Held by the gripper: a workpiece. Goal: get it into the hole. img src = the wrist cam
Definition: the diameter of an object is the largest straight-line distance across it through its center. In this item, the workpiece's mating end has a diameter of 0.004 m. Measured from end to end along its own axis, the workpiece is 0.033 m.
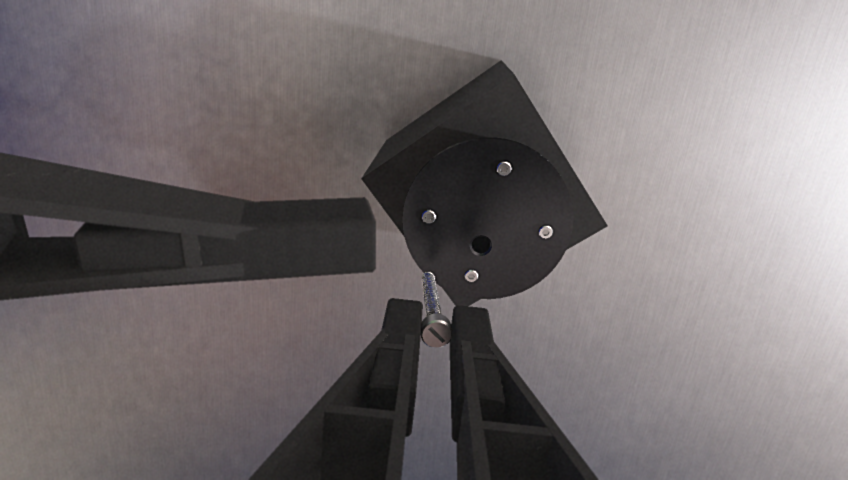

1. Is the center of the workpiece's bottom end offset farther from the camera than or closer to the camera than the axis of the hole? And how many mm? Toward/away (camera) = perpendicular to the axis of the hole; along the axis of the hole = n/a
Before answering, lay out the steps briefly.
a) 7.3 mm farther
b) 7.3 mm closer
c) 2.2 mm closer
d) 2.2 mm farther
Tip at (427, 277), hole at (480, 245)
Gap along the axis ≈ 8.7 mm
Pushed straight in, it lands at (429, 265)
Its miss has a component of 22.2 px farther from the camera
Scale that way ≈ 3.04 px/mm
Offset = 22.2 / 3.04 = 7.3 mm
Answer: a
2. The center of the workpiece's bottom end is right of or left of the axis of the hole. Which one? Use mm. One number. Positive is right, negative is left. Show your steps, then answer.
Tip at (427, 277), hole at (480, 245)
Gap along the axis ≈ 8.7 mm
Pushed straight in, it lands at (429, 265)
Its miss has a component of 50.4 px left
Scale that way ≈ 3.3 px/mm
Offset = 50.4 / 3.3 = 15.3 mm
Answer: -15.3
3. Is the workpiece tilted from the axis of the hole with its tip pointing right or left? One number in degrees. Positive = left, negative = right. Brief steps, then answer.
Tip at (427, 277)
30 mm back along its center line: (435, 328)
If it were straight, that would be at (420, 330)
The difference has a component of 15.3 px right
At about 4.12 px/mm, that's 15.3 / 4.12 = 3.7 mm
Its back end leans asin(3.7 / 30) = 7° that way, so its tip points left
Answer: 7
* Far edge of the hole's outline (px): (480, 254)
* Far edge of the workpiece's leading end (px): (427, 283)
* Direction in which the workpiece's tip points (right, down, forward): [-0.06, -0.35, 0.94]
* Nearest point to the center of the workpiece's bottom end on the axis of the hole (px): (481, 256)
